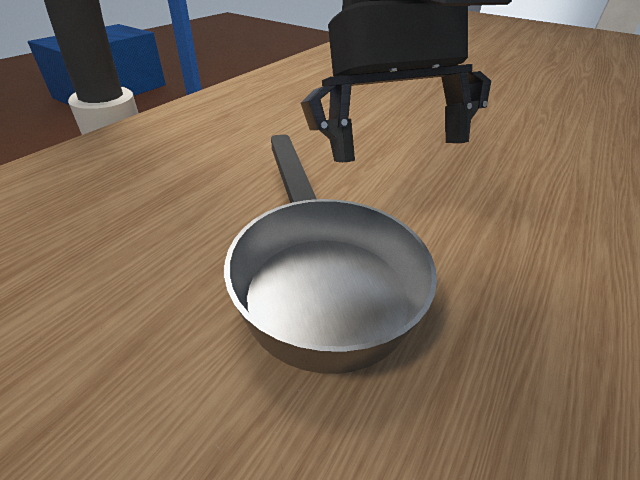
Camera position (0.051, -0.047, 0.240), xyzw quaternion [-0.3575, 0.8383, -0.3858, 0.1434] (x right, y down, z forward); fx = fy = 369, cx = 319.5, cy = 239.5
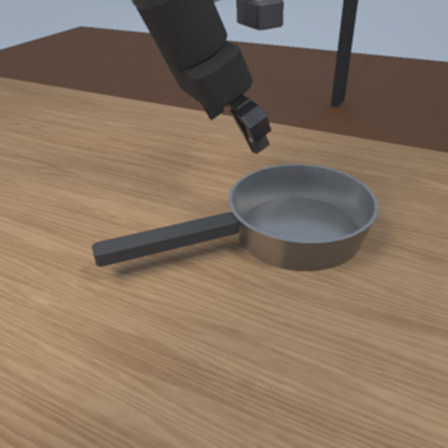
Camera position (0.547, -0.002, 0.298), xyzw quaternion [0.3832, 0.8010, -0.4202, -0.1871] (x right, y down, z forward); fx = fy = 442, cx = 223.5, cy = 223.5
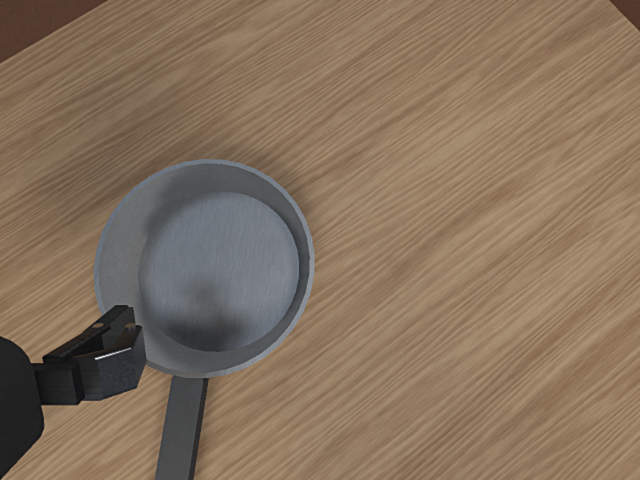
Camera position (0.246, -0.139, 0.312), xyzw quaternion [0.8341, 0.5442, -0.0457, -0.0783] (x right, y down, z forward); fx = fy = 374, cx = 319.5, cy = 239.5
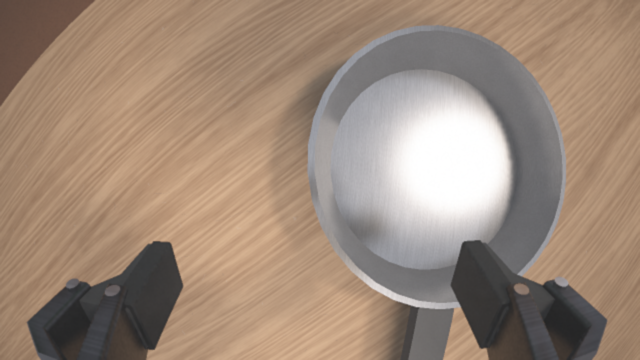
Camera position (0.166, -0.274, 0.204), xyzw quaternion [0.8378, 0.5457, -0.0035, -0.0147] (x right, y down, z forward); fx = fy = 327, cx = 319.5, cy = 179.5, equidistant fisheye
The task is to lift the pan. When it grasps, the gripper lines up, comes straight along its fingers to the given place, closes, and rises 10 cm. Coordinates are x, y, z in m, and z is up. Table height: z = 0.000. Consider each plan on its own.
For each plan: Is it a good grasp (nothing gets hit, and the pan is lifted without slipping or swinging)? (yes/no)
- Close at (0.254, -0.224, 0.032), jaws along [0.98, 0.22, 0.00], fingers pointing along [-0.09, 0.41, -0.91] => no
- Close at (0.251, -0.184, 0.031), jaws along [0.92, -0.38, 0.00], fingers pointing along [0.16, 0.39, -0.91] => no
